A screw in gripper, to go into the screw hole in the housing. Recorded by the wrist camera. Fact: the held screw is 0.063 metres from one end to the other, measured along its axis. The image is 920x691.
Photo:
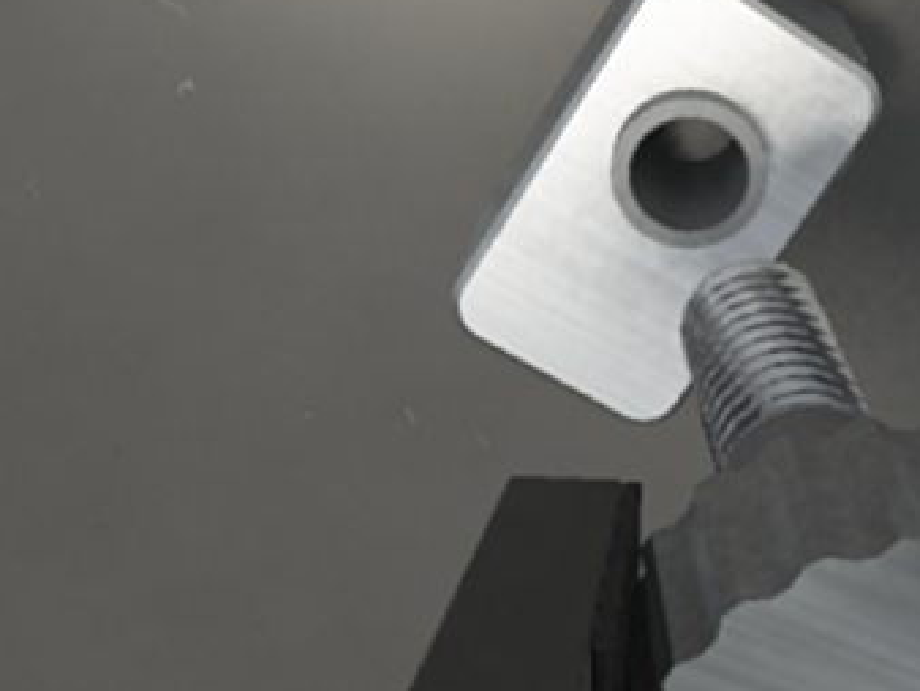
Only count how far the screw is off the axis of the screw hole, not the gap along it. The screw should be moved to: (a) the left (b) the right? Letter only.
a
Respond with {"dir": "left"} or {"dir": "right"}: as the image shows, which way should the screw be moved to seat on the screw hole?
{"dir": "left"}
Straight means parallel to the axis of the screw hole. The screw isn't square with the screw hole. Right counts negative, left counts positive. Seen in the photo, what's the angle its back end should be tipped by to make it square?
7°
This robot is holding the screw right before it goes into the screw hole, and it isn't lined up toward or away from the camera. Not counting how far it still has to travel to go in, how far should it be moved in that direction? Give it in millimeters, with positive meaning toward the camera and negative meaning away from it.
-1.2 mm
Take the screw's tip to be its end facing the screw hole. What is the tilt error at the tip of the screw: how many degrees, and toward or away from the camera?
7° toward the camera
